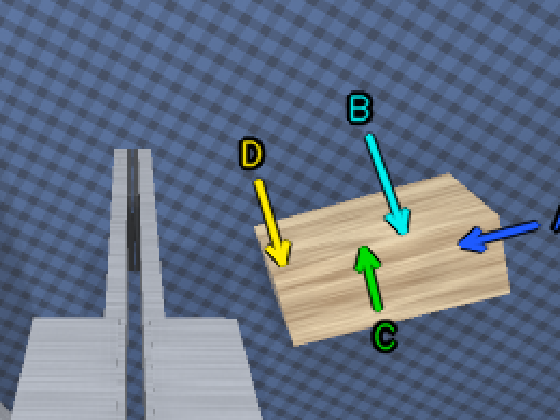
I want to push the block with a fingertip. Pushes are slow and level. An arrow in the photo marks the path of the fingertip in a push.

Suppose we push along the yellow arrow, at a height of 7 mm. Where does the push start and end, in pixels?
From (258, 182) to (282, 262)

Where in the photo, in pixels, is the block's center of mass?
(373, 257)

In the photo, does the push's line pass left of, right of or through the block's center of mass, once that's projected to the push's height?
Left of it

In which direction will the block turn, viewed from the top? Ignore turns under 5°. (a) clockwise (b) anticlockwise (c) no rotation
b
